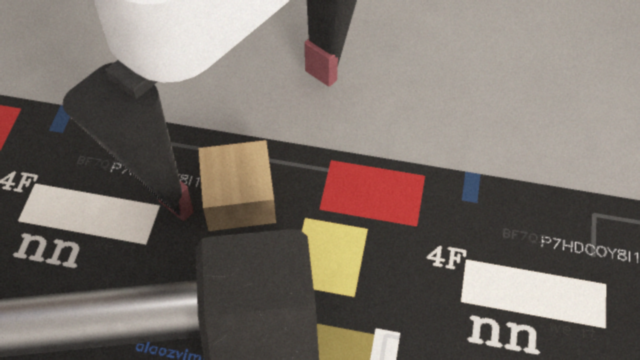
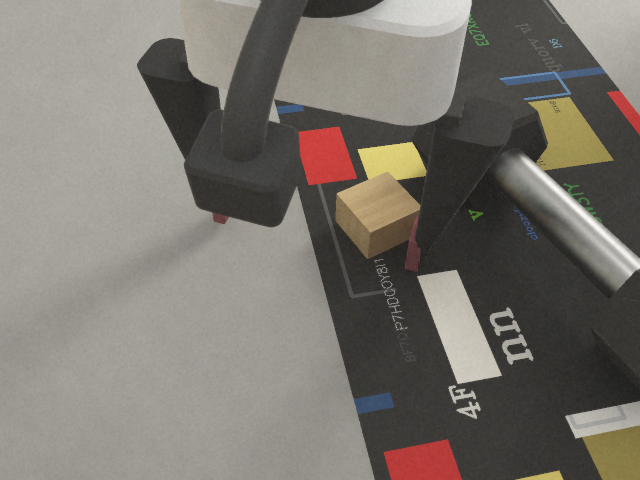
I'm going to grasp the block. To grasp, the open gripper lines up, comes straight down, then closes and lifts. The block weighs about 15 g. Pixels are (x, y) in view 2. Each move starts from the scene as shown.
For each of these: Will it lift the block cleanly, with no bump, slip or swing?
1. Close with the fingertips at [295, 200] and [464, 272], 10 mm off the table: Yes.
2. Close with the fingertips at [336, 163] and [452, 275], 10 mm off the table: Yes.
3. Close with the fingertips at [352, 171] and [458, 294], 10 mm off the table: Yes.
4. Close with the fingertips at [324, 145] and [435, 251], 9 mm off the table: Yes.
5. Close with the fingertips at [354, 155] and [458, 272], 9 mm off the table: Yes.
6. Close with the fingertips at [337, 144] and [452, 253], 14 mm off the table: Yes.
